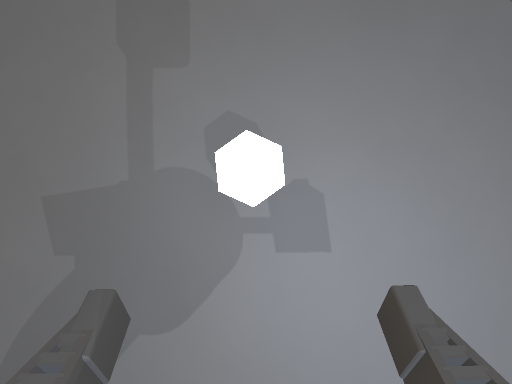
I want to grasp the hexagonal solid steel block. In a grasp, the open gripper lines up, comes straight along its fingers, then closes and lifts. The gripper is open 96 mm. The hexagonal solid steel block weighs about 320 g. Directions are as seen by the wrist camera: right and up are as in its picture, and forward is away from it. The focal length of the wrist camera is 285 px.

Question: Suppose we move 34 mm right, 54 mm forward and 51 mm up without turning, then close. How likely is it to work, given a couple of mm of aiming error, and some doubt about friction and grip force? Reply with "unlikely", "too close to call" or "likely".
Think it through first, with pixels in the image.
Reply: Open fingertips: (229, 176) and (399, 174)
Their height above the table: 24 mm
Way in: a finger hits the hexagonal solid steel block at (225, 194).
Answer: unlikely
